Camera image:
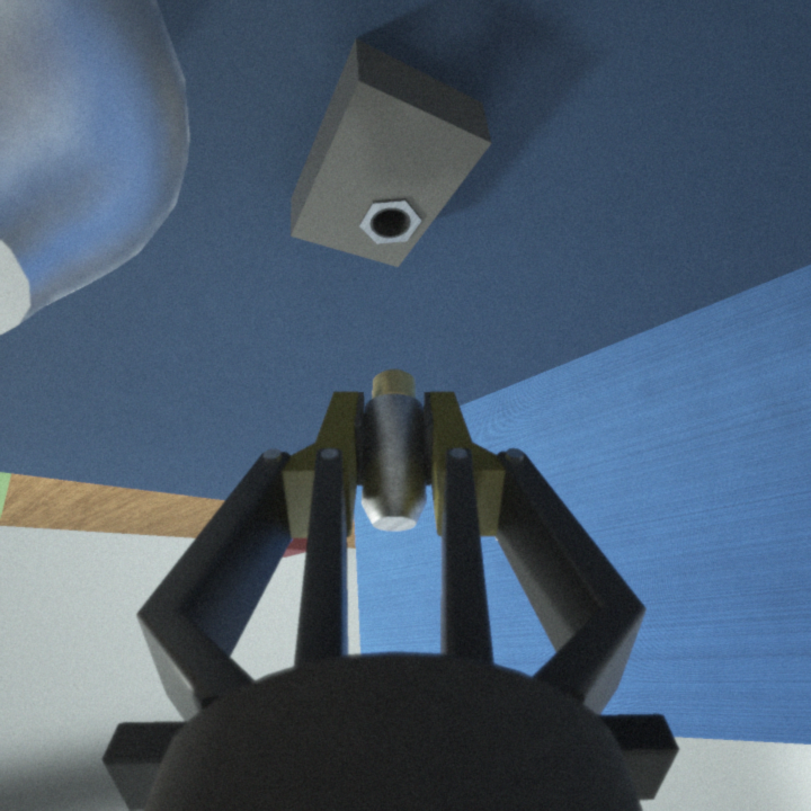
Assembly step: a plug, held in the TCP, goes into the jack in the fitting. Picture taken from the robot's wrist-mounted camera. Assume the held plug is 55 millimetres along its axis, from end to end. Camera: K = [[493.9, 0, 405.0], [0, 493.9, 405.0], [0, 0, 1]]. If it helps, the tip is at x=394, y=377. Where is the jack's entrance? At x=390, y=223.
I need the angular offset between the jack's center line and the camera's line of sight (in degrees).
46
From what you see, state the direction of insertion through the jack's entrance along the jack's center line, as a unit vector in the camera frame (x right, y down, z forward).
[-0.09, -0.91, 0.40]
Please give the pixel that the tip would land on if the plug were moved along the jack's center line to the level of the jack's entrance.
x=379, y=213
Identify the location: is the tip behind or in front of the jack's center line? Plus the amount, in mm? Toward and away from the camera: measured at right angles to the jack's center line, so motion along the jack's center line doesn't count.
6.6 mm in front
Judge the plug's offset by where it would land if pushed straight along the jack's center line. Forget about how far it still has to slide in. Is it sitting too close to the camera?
Yes
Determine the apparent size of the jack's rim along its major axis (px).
35
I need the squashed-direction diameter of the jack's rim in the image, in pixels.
26
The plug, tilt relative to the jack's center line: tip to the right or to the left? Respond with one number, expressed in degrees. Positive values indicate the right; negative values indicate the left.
4
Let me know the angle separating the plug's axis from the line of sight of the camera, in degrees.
54
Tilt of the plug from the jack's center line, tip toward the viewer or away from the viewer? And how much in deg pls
9° away
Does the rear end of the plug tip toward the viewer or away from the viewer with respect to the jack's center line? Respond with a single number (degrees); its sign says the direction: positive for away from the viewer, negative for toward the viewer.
-9
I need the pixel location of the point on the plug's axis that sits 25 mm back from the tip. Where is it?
x=394, y=437
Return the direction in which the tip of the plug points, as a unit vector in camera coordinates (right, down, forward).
[-0.01, -0.84, 0.53]
